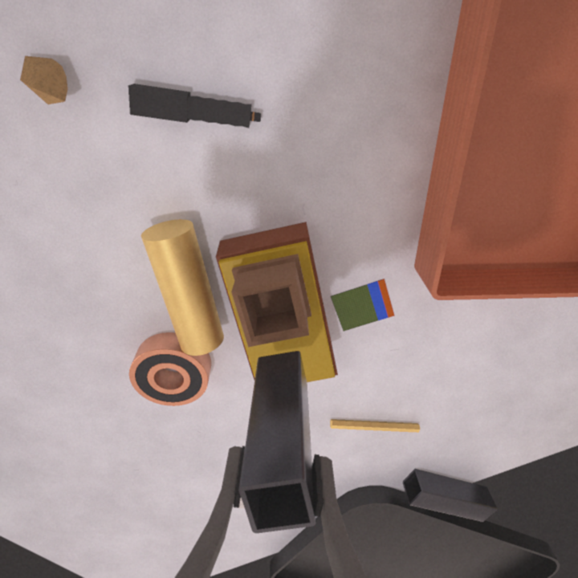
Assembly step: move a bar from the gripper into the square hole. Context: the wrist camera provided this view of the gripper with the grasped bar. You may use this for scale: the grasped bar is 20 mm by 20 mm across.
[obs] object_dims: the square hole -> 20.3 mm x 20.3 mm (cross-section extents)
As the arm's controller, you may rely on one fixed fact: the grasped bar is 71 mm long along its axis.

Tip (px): (282, 372)
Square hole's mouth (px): (271, 314)
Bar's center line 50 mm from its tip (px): (279, 454)
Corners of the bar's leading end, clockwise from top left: (256, 357), (300, 350), (307, 386), (266, 392)
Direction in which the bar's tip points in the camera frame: [0.01, -0.38, 0.93]

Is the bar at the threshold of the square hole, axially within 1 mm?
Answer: Yes
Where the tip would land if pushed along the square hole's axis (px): (282, 371)
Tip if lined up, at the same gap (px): (271, 314)
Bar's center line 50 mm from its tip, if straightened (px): (281, 457)

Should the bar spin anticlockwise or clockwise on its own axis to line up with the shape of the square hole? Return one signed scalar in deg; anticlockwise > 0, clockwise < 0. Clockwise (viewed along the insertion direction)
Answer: 2

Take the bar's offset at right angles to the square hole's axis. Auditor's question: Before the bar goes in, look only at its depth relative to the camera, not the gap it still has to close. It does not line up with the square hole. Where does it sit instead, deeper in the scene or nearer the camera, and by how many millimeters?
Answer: Deeper in the scene, 29.6 mm

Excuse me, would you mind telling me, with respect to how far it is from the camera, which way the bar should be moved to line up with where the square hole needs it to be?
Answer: Nearer the camera

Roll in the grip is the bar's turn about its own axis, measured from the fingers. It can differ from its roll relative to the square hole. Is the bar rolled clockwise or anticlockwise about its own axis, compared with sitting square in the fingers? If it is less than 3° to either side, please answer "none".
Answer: Anticlockwise

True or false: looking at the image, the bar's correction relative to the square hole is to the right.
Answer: False

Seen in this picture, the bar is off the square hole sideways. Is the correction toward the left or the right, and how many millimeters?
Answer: Toward the left, 6.2 mm

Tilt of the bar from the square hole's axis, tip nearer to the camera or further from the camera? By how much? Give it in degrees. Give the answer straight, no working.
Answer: Further, 1°

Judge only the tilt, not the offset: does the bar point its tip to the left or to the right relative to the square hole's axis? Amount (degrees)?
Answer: Right, 1°
